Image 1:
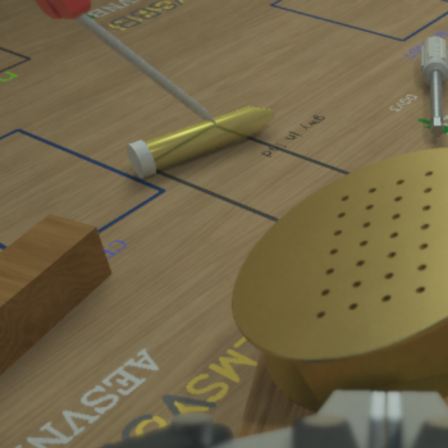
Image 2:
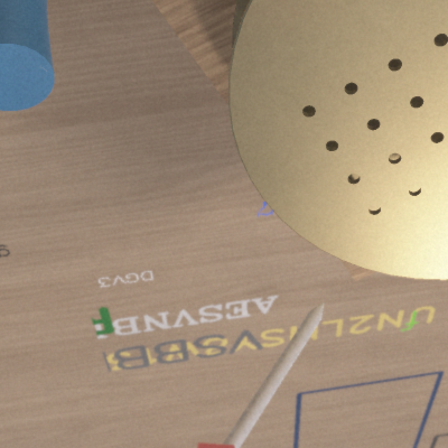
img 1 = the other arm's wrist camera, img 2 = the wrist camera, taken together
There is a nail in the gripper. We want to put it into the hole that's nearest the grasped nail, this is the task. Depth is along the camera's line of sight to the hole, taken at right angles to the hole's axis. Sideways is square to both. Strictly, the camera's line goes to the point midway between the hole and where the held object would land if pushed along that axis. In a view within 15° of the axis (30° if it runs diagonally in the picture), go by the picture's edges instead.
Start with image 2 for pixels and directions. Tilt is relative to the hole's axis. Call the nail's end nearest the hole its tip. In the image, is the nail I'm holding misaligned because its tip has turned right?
Yes
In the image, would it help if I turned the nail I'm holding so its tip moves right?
No
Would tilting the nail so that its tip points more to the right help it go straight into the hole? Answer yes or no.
no
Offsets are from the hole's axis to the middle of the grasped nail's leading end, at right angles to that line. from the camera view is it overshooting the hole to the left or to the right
to the right
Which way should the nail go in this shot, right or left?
It should go left.
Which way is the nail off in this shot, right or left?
It's off to the right.
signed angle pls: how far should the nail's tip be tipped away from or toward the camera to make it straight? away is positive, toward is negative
-3°
